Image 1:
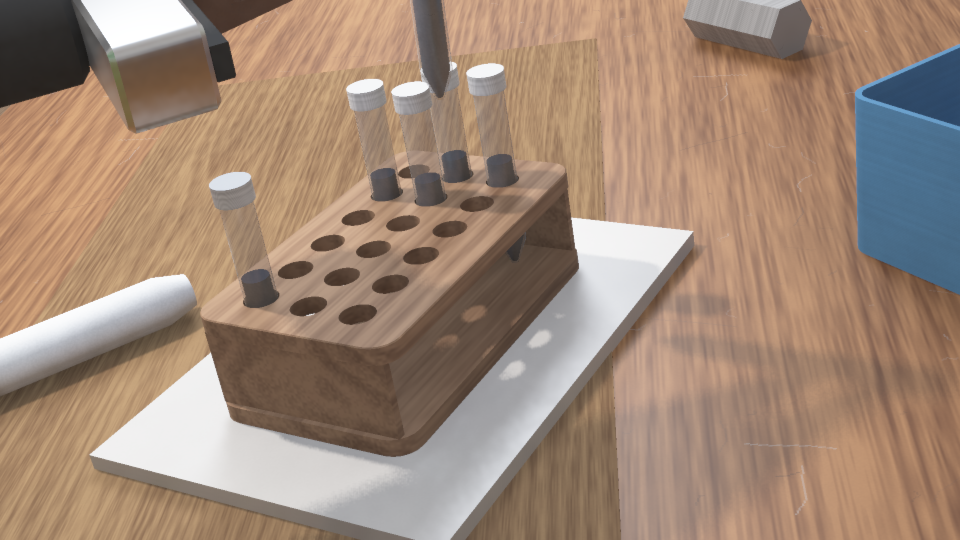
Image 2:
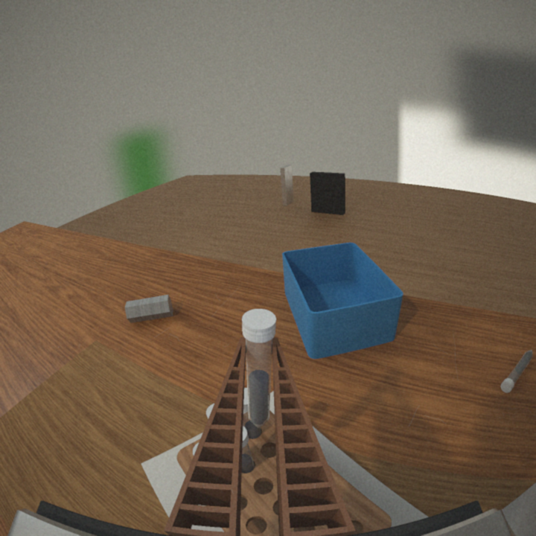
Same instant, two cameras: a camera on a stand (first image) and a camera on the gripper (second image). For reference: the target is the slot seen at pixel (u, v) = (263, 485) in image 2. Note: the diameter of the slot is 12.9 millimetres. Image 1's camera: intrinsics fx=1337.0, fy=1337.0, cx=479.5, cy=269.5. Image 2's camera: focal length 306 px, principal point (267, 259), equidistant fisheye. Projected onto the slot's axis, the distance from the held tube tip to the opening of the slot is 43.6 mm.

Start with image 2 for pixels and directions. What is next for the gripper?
Tilt the held tube's upper end 6° left, pivoting on its bottom. Move the held tube 6.1 mm left and 21.7 mm toward the camera. Then guide it straight in.
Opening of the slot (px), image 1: (403, 223)
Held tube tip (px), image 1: (440, 98)
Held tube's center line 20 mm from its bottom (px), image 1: (433, 47)
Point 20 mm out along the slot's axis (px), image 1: (393, 174)
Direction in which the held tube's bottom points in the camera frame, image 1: [0.11, 0.82, 0.56]
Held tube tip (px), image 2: (258, 425)
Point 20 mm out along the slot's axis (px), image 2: (260, 474)
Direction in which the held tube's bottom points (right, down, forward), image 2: [-0.02, 0.89, 0.45]
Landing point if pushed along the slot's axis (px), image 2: (265, 457)
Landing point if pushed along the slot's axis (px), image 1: (459, 206)
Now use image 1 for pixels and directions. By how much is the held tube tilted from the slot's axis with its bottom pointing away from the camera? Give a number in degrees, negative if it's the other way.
+6
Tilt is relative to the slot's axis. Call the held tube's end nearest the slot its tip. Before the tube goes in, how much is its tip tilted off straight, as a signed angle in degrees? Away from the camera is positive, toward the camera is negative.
+6°
